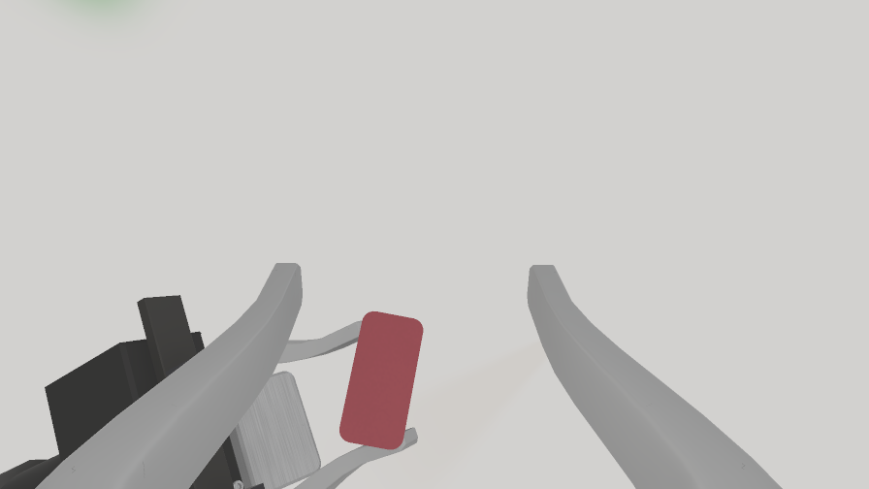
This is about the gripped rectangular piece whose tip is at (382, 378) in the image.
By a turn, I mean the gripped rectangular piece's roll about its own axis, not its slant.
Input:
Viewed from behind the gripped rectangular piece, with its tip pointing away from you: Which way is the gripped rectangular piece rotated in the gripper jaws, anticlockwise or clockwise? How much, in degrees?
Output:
30.7° anticlockwise
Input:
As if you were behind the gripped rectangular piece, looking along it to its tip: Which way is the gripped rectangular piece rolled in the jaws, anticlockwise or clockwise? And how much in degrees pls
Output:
30.7° anticlockwise
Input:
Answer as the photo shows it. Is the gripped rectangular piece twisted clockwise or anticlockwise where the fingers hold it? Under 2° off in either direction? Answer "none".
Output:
clockwise
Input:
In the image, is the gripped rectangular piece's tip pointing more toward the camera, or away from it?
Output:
toward
